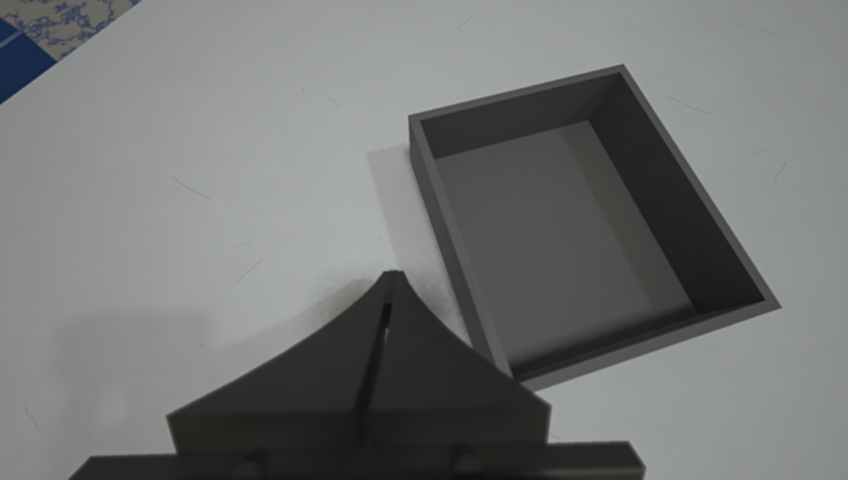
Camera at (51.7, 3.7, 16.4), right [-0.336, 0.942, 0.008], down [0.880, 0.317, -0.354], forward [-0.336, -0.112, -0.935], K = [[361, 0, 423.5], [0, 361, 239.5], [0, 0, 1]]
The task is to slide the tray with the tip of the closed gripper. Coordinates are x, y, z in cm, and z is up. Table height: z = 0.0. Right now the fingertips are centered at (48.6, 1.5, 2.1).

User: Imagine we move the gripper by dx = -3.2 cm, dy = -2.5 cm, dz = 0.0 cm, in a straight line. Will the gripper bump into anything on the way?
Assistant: No

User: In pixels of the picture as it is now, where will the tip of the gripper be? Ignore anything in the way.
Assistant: (367, 195)
